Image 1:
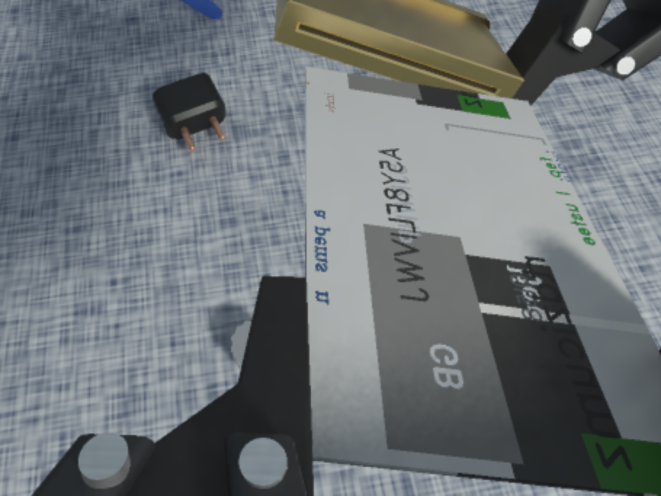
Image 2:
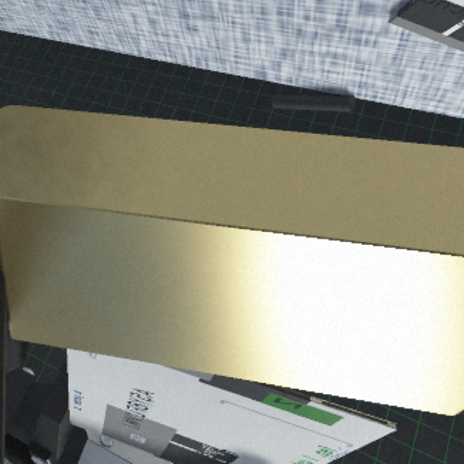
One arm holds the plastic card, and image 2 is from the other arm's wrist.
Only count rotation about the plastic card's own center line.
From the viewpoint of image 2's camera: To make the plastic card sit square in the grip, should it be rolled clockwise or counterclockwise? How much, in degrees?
Clockwise, 8 degrees
